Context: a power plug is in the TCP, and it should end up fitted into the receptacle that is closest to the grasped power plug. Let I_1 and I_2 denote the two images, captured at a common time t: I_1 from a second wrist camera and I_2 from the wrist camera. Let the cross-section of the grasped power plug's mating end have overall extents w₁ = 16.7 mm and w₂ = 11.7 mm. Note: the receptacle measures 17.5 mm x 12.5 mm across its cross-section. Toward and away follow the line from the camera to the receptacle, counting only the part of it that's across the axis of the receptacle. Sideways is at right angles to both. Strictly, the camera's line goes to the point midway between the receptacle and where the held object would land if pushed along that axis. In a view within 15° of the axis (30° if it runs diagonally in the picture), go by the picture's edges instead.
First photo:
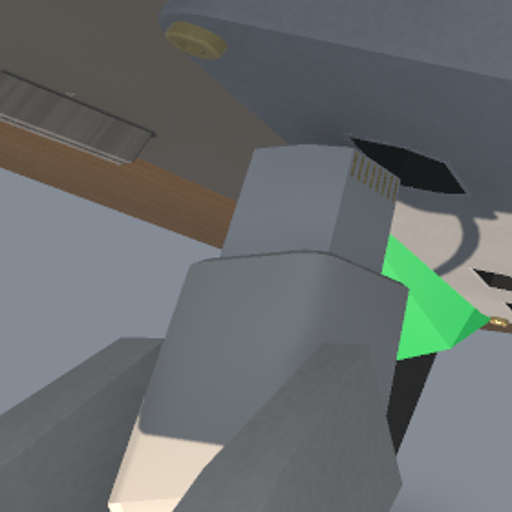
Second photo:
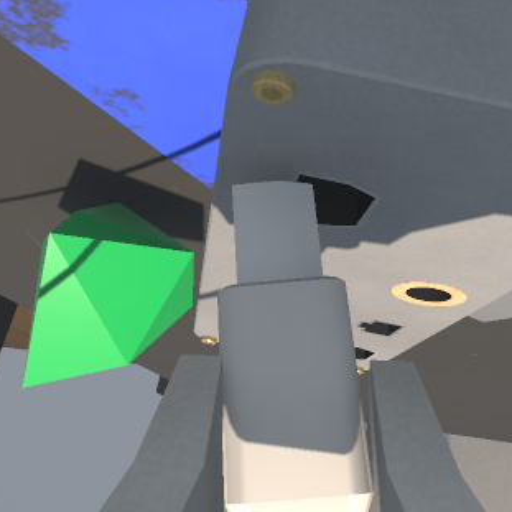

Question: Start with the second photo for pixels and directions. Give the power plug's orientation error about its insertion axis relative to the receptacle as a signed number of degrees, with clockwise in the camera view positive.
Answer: -11°
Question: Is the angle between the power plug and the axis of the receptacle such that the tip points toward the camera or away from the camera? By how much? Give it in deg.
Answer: 2° toward
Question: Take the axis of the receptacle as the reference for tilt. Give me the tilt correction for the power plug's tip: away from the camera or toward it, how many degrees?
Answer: Away from the camera, 2°
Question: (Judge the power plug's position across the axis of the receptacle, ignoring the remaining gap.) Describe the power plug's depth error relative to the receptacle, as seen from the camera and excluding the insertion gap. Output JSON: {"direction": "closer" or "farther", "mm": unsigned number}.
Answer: {"direction": "closer", "mm": 4}
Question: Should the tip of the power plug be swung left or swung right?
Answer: It should be swung right.
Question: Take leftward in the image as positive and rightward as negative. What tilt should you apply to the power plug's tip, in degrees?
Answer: -14°
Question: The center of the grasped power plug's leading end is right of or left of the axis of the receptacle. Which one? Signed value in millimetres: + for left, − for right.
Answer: +8
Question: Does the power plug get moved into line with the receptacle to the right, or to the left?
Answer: right
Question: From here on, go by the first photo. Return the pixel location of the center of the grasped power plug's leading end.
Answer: (338, 166)
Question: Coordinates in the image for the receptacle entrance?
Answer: (414, 170)
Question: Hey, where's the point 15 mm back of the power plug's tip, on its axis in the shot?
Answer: (310, 274)
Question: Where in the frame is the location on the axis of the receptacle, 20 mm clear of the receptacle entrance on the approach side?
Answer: (348, 309)
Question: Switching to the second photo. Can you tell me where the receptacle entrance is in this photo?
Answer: (327, 204)
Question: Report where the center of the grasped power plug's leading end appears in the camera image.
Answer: (275, 201)
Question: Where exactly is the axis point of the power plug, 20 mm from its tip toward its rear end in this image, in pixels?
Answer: (286, 333)
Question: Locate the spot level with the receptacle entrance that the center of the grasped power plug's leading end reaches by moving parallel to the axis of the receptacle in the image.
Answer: (277, 186)
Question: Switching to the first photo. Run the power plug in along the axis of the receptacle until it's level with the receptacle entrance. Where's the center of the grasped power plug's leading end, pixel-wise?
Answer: (347, 150)
